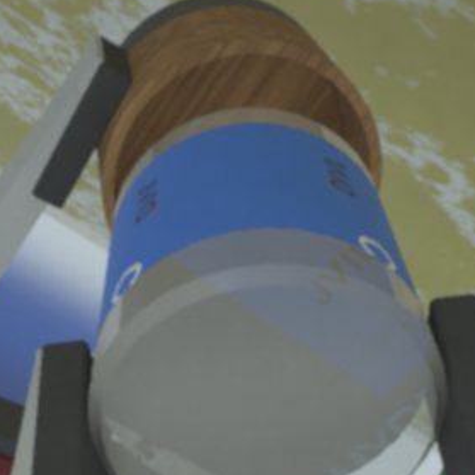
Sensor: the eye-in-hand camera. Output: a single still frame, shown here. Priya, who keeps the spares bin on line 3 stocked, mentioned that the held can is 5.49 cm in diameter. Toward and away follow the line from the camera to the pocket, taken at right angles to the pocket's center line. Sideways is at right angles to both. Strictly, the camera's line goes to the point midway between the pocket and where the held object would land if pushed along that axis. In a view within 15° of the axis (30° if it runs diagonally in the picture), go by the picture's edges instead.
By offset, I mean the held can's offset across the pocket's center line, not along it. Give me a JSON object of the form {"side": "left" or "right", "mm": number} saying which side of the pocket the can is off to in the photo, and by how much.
{"side": "left", "mm": 3}
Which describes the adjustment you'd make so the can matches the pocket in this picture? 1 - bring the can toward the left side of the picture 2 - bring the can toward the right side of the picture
2
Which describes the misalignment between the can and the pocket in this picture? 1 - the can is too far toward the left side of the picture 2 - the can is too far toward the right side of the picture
1
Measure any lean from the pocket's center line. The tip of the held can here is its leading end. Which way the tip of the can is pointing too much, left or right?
It points too much to the right.
